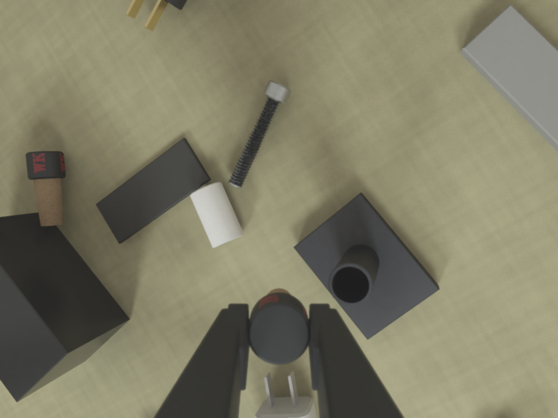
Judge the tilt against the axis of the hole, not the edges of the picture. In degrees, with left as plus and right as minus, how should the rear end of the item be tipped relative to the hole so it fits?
+15°

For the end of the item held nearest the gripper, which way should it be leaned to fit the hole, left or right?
left

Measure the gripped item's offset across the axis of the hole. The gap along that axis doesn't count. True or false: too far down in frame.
True

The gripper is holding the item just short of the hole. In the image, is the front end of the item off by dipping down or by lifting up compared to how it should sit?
down

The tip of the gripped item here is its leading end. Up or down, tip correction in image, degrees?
Up 4°

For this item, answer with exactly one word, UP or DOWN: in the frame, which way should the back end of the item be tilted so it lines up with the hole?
DOWN

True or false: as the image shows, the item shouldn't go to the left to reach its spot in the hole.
True
